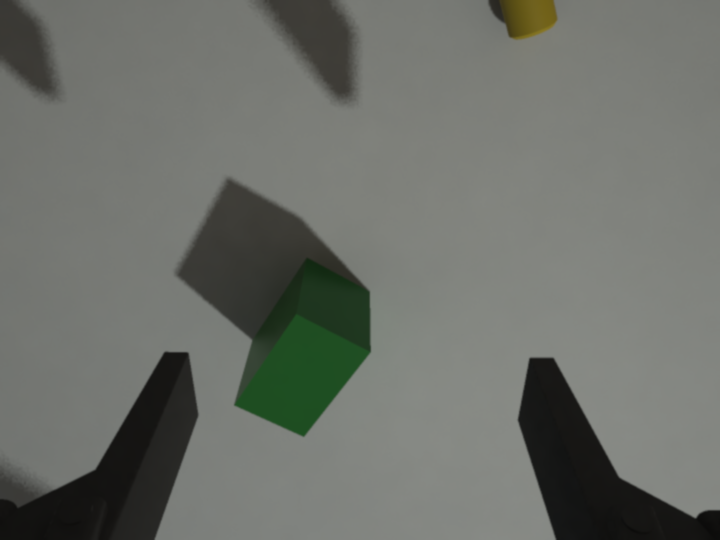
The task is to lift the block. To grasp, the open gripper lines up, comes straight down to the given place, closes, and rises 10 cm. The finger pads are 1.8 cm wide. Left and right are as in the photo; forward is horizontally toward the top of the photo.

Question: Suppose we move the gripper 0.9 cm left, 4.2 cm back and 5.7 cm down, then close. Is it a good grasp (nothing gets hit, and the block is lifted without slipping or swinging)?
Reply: Yes.

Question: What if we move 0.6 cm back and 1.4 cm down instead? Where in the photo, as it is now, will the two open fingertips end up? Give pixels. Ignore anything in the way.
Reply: (211, 366) and (506, 371)

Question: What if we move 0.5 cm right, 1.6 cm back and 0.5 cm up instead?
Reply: (220, 452) and (541, 457)
